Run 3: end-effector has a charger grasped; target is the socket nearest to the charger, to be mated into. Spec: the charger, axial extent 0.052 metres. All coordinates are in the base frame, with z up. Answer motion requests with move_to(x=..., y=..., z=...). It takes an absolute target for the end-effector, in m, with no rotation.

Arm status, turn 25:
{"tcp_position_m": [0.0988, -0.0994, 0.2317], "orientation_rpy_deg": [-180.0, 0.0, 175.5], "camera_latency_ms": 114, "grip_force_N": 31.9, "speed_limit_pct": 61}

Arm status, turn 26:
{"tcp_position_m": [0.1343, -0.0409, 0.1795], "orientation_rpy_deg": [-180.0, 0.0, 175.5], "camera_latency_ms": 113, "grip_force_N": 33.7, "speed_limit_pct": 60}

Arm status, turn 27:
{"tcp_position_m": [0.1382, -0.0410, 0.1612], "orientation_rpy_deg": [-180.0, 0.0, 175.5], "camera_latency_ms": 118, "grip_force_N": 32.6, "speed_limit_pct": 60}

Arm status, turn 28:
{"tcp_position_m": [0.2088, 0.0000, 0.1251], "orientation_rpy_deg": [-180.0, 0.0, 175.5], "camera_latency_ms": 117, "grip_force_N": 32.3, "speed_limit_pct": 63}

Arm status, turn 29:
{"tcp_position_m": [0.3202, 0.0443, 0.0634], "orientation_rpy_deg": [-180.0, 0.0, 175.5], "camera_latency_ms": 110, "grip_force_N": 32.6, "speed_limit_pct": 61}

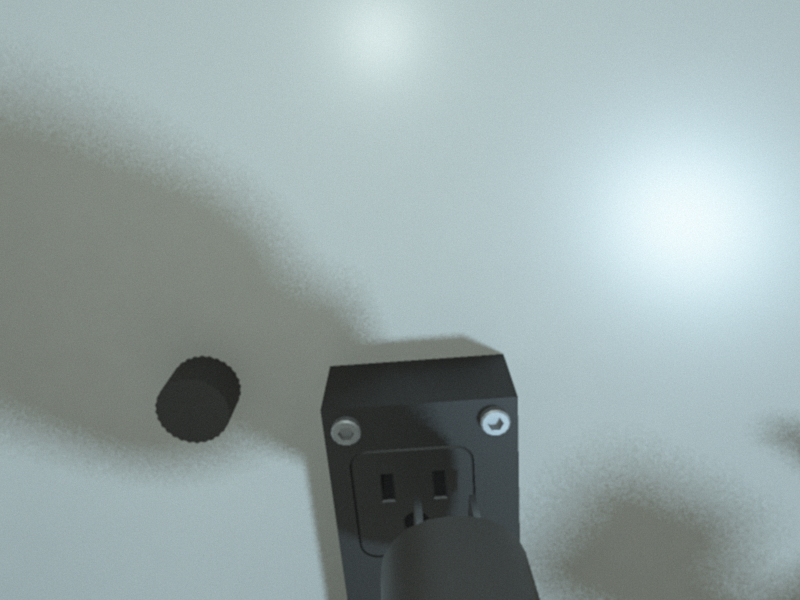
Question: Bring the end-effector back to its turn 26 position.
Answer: move_to(x=0.1343, y=-0.0409, z=0.1795)
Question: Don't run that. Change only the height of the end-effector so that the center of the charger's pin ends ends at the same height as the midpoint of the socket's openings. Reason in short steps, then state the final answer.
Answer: Now at [0.3202, 0.0443, 0.0634]
Move by [0.0000, 0.0000, -0.0070]
x: 0.3202 + 0.0000 = 0.3202
y: 0.0443 + 0.0000 = 0.0443
z: 0.0634 - 0.0070 = 0.0564
Answer: move_to(x=0.3202, y=0.0443, z=0.0564)
